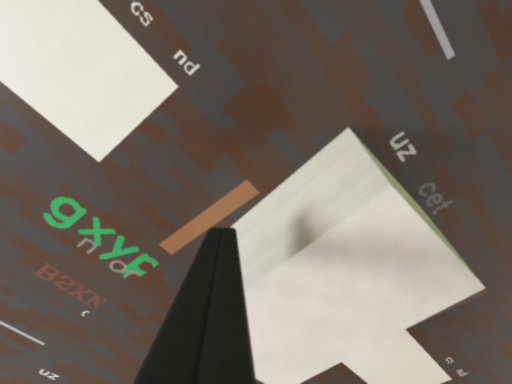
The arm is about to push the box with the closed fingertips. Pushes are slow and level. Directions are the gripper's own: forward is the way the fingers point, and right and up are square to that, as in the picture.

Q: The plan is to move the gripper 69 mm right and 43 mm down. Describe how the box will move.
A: It slides, and turns clockwise by about 35° (seen from above).

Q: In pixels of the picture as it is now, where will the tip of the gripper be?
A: [367, 299]

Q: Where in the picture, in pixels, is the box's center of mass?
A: [313, 268]

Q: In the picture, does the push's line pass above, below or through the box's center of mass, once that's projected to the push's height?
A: Above it
